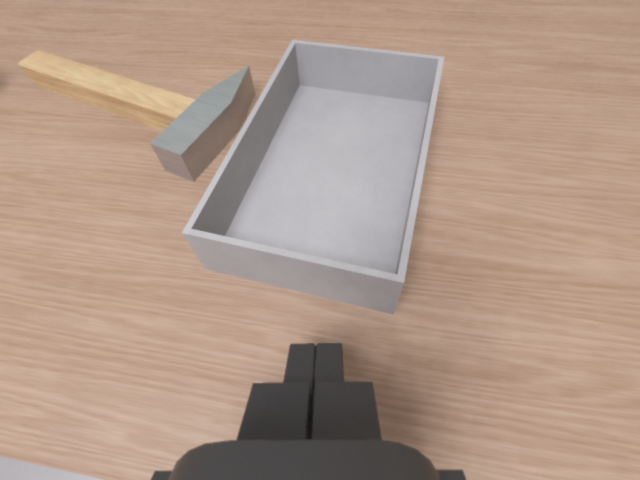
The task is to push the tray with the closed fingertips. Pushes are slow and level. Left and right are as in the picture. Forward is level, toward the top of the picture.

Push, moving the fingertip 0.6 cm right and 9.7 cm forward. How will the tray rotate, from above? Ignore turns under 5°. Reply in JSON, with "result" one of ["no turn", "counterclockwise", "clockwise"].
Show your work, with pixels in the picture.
The push goes from [316, 350] to [327, 196].
In the picture, it goes mostly up.
The center of mass is at [334, 161]. Projected to the push's height, it's at [334, 138].
The push's line passes through the center of mass.
Pushing up, through the center of mass, slides it with almost no turn.
Answer: {"result": "no turn"}

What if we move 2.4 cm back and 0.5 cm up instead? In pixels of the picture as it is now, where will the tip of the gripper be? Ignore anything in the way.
[315, 402]

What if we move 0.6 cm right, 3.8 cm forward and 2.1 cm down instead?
[329, 296]

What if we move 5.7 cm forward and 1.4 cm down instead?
[317, 262]

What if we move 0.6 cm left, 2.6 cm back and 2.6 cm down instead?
[306, 416]

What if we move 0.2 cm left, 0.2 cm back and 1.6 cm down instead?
[314, 363]

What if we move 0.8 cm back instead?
[316, 368]
